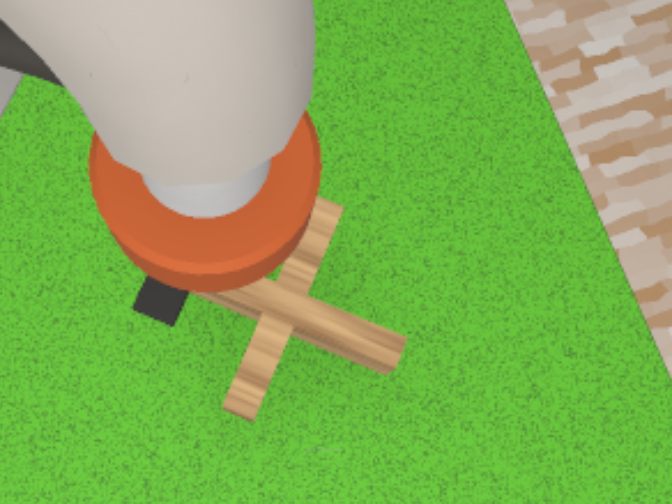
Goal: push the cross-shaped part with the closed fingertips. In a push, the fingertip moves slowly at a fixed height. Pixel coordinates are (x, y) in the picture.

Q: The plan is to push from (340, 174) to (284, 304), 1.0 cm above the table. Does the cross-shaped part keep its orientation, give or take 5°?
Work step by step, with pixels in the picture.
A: In the picture, it goes mostly down.
The center of mass is at (283, 309).
The push's line passes through the center of mass.
Pushing down, through the center of mass, slides it with almost no turn.
Answer: Yes.
